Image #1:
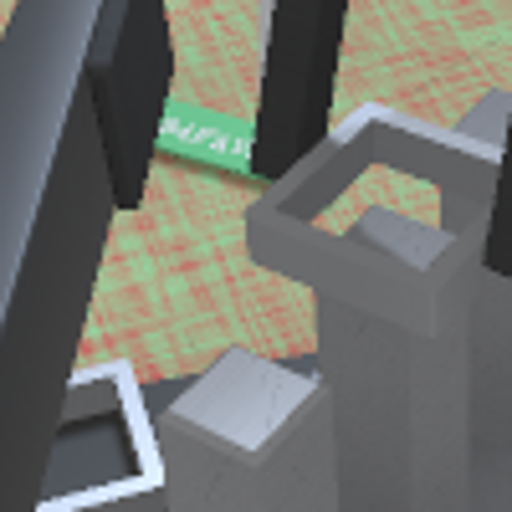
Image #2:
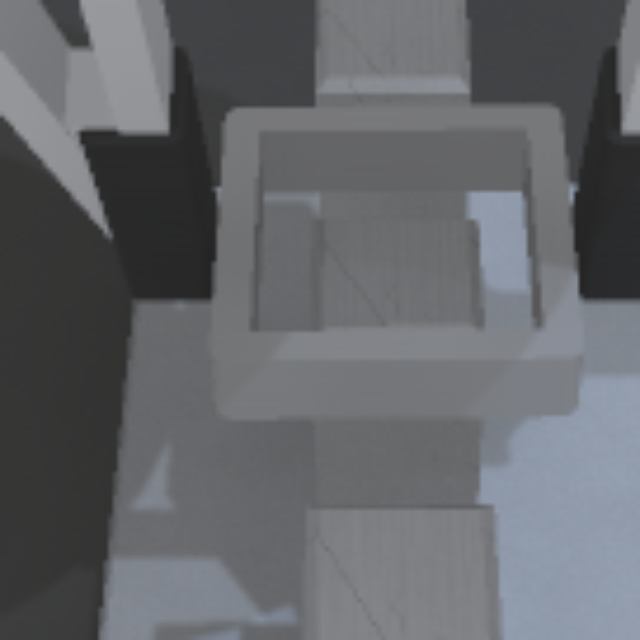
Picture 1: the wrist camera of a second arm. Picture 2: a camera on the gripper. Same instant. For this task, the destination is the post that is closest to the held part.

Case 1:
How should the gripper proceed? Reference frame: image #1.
It's lined up and straight, so slide it straight on.

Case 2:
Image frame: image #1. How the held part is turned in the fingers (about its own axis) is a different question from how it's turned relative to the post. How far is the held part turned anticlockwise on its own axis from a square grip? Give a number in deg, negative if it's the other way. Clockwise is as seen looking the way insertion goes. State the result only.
1

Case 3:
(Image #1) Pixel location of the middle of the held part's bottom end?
[399, 236]

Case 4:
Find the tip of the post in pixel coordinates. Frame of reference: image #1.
[390, 246]

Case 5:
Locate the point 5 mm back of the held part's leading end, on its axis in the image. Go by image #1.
[398, 206]

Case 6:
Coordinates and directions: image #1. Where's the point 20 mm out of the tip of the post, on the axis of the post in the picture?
[385, 123]

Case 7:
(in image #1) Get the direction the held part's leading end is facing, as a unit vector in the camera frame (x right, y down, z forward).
[0.02, 0.86, 0.51]

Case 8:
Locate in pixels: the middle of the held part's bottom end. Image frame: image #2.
[395, 286]

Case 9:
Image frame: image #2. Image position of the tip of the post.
[396, 271]

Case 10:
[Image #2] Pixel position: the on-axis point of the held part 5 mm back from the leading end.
[395, 247]

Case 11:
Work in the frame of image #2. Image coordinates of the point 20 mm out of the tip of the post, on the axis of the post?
[395, 99]

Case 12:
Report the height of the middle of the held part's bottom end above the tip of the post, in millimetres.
0.3 mm

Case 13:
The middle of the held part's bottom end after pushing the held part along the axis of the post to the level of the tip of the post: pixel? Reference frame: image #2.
[395, 289]

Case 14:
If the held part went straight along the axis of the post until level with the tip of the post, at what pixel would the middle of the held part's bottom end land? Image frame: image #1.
[399, 237]

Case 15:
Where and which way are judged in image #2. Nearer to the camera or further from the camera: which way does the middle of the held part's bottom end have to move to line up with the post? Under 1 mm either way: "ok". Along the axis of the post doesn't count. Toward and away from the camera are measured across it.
further

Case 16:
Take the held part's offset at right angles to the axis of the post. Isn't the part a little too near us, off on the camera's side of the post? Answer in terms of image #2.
Yes
